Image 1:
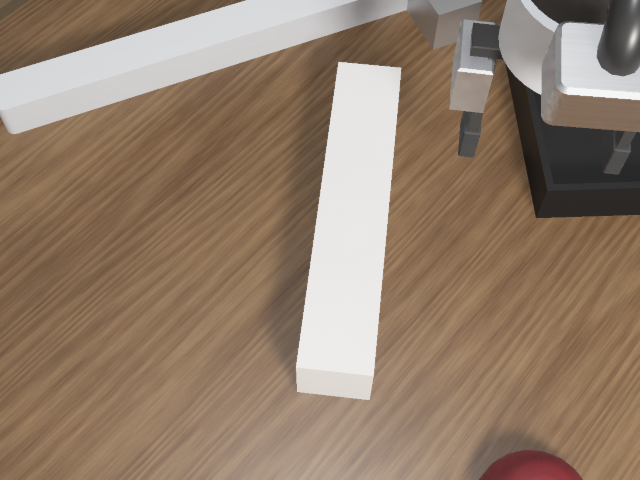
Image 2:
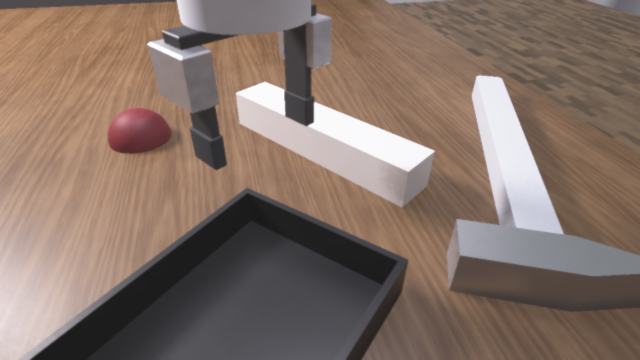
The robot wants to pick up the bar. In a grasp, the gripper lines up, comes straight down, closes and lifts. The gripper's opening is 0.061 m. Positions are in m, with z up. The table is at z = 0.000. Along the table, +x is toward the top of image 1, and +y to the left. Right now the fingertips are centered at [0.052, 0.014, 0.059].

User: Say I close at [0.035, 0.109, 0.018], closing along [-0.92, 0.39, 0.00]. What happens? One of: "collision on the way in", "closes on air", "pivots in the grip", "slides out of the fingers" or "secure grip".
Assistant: collision on the way in
